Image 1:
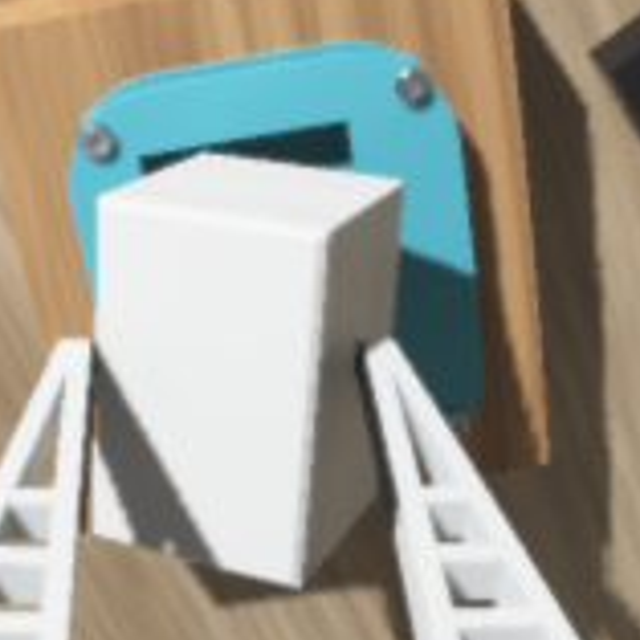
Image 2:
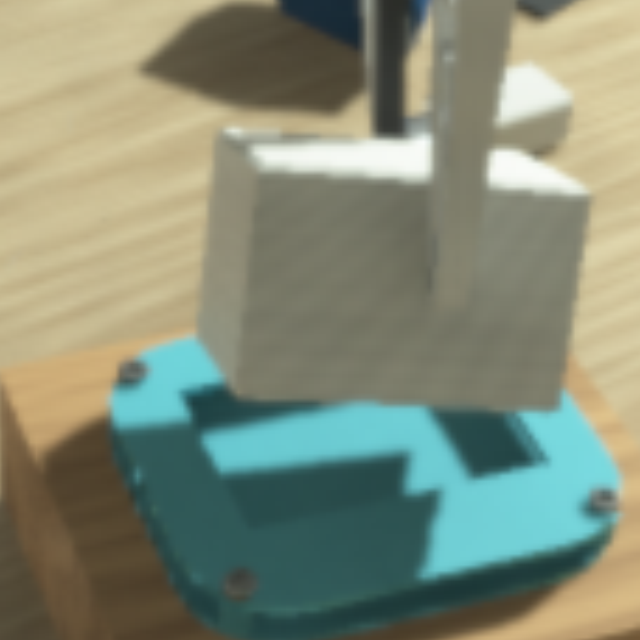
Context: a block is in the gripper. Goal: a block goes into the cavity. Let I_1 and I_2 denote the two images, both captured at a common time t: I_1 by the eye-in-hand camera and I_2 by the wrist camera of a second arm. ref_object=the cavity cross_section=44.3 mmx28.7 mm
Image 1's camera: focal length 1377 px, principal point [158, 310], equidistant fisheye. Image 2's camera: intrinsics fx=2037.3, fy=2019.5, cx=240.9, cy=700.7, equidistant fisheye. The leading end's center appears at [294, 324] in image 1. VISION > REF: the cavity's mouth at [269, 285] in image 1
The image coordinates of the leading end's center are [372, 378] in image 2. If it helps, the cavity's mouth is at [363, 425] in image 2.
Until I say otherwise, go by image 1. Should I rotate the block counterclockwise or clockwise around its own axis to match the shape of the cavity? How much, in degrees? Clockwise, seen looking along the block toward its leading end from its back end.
11 degrees counterclockwise
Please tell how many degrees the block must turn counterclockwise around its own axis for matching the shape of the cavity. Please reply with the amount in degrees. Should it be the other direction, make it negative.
11
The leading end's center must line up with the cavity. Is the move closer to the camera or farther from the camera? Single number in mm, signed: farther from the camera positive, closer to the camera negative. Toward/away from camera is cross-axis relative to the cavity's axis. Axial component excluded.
-1
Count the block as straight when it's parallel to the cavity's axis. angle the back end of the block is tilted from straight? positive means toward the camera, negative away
+12°
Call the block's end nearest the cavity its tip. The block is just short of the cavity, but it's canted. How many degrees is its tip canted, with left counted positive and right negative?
-24°
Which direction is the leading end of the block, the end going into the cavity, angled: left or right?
right
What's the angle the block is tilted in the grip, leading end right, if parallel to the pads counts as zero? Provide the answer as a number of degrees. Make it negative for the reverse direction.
26
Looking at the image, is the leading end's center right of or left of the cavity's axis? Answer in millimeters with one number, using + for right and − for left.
3
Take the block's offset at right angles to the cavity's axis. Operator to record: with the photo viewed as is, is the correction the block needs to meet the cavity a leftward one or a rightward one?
Leftward
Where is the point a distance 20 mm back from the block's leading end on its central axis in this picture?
[234, 370]
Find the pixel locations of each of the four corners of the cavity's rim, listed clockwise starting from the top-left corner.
[137, 156], [347, 120], [388, 404], [197, 435]
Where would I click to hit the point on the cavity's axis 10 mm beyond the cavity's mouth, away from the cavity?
[273, 316]
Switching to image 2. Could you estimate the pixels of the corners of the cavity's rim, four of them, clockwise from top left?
[177, 390], [464, 333], [550, 463], [249, 529]
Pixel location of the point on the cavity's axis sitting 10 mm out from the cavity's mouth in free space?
[370, 372]
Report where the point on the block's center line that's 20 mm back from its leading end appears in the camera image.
[390, 233]
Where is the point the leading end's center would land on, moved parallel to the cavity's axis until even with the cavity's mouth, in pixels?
[363, 439]
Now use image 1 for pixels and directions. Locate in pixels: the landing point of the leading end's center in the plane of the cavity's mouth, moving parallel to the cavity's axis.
[288, 288]
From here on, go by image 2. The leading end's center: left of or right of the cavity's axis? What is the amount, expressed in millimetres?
0 mm
